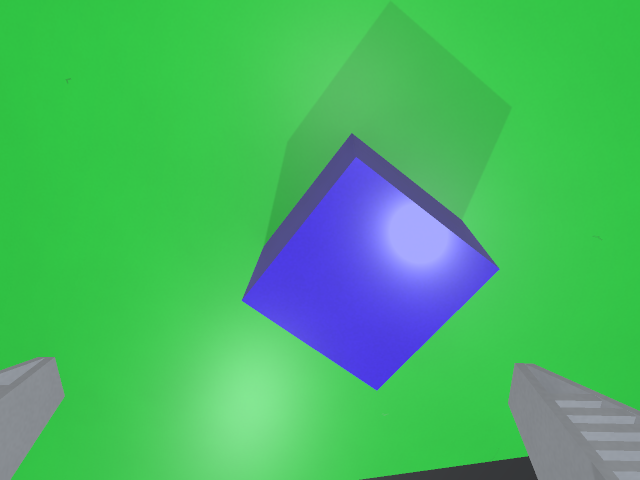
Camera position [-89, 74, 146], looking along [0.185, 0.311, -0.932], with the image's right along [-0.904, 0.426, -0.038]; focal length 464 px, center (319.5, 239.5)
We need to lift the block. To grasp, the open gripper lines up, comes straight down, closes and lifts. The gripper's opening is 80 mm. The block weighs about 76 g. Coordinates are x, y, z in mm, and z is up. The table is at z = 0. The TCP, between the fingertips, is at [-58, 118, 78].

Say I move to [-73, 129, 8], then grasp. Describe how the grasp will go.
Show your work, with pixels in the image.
Open fingertips: [239, 251] and [489, 251]
Their height above the table: 8 mm
Way in: clear.
The fingers overlap it by 31 mm from their tips.
Width at the pads: 65 mm
Once gripped, the pads press on it head-on.
Weight: about 76 g
Center of mass: [363, 256], 5 mm horizontally from the middle of where it's gripped
The pads can hold that.
Answer: It's held firmly, and lifts cleanly.
